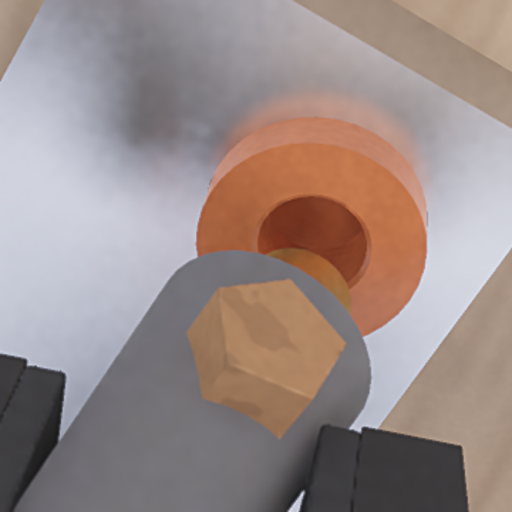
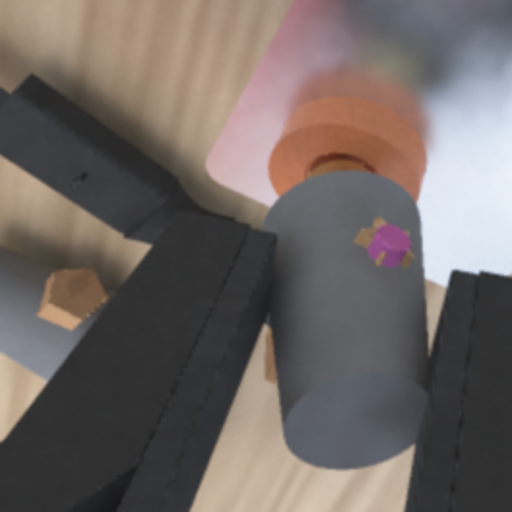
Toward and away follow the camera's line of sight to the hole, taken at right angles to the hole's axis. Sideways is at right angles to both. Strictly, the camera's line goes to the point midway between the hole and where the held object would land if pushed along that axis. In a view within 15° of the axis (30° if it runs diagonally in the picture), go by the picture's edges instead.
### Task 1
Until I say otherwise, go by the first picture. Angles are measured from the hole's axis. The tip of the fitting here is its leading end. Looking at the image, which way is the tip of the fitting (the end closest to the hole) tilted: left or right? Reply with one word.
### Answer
right
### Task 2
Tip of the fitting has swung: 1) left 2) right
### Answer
2
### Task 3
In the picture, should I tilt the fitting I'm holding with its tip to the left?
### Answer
Yes
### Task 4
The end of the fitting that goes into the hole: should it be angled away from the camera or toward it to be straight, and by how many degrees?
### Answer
Away from the camera, 7.8°
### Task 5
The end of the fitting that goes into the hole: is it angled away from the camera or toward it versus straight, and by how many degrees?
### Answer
Toward the camera, 7.8°
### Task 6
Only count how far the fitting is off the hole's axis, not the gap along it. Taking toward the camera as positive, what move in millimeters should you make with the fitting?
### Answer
1.9 mm
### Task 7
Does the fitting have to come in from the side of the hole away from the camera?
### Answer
Yes
